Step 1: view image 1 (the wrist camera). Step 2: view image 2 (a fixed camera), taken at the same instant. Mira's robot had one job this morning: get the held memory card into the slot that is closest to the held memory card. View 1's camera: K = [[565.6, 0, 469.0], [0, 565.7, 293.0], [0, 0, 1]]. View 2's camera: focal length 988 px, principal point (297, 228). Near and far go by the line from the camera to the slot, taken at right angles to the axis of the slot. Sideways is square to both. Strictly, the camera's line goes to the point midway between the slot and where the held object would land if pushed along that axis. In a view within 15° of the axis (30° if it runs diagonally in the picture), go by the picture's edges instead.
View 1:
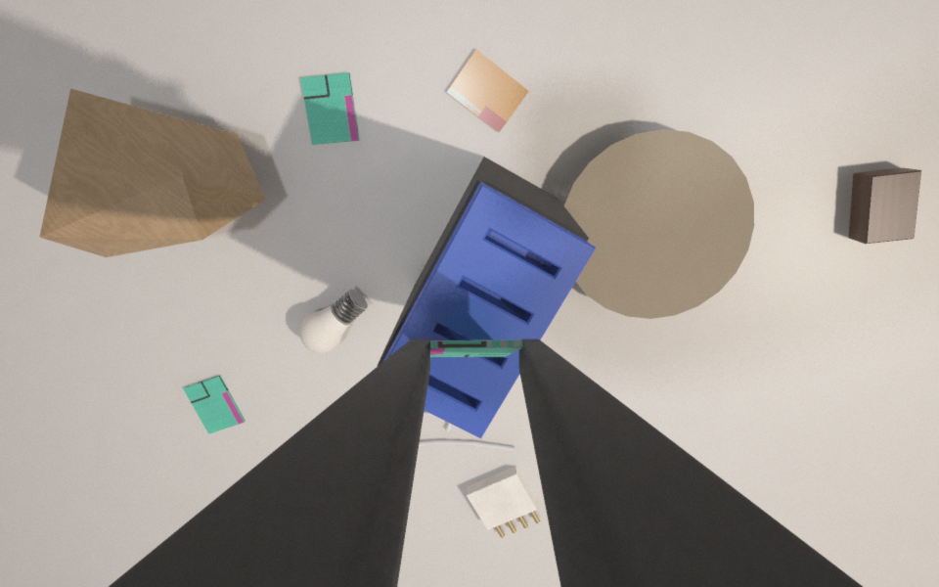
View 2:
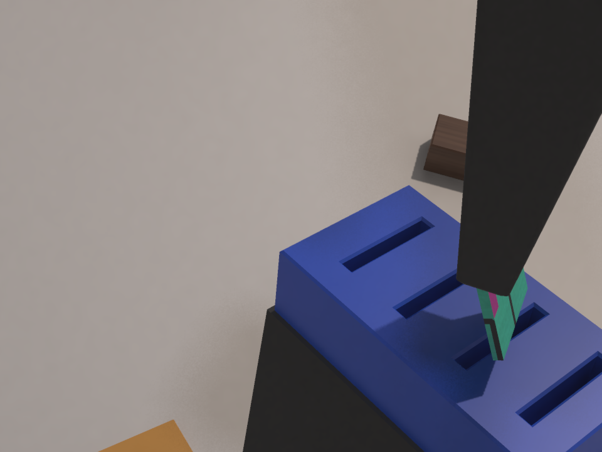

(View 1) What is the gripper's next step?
Tilt the held memory card's back end 4.6° left and 23.5° away from the camera, pivoting on its leading end. Roll it 28.7° clockwise, as seen from its back end. Move the held memory card 0.7 mm right and 1.1 mm towards the camera. Then slide it straight in.
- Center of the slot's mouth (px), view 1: (469, 345)
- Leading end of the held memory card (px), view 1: (467, 353)
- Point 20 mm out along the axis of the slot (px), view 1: (469, 367)
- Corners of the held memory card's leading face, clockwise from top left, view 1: (429, 350), (505, 349), (505, 356), (429, 357)
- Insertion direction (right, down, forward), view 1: [0.00, -0.23, 0.97]
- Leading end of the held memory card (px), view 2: (511, 323)
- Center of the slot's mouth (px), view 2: (501, 335)
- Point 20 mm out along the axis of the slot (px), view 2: (523, 266)
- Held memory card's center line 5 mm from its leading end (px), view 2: (506, 303)
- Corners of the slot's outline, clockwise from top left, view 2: (454, 357), (534, 304), (546, 313), (466, 367)
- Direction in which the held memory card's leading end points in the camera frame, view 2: [0.27, 0.84, 0.46]
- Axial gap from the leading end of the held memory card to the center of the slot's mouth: 4.8 mm
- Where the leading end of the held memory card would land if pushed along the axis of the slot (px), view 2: (506, 339)
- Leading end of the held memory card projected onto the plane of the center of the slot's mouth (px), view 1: (467, 348)
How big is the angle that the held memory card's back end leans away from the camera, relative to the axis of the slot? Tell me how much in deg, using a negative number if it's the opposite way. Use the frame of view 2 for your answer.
4.9
